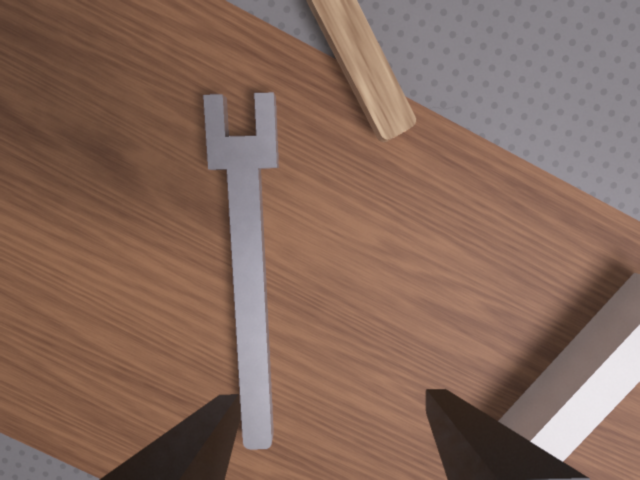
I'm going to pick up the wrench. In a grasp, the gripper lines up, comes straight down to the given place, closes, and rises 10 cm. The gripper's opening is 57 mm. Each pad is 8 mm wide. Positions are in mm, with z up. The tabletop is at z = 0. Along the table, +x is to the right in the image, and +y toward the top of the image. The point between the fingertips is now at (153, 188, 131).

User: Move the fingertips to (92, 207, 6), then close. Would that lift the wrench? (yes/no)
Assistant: yes
